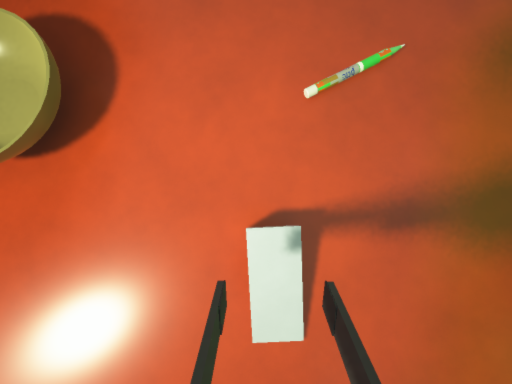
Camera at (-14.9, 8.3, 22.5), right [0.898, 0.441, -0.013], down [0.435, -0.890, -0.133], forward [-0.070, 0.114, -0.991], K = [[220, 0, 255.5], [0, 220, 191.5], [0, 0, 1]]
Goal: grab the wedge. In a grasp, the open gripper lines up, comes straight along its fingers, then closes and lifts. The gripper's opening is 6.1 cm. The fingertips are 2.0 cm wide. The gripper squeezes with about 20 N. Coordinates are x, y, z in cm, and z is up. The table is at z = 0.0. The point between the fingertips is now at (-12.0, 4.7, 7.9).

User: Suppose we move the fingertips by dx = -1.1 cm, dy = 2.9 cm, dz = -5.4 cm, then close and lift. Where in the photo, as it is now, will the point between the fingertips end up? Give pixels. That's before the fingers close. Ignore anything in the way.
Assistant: (273, 237)

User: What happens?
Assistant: It's held firmly, and lifts cleanly.

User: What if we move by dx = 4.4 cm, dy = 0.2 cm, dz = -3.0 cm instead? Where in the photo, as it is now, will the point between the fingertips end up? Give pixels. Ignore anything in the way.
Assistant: (325, 305)

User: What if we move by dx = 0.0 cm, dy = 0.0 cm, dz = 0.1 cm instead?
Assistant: (274, 293)
